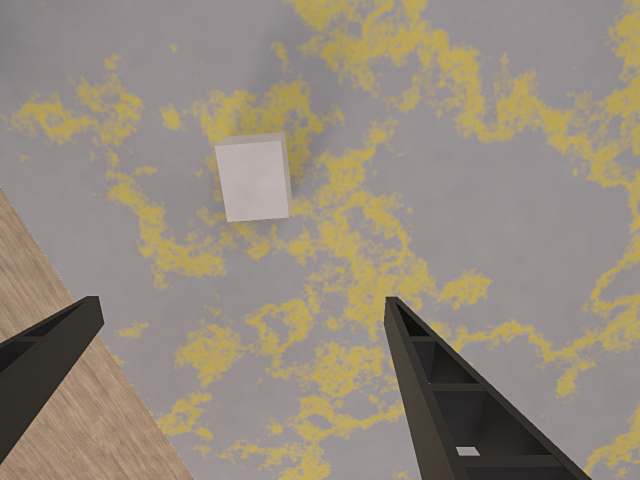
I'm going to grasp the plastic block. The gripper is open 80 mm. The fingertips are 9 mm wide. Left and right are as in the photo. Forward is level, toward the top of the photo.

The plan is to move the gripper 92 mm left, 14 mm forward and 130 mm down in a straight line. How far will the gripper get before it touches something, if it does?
All the way
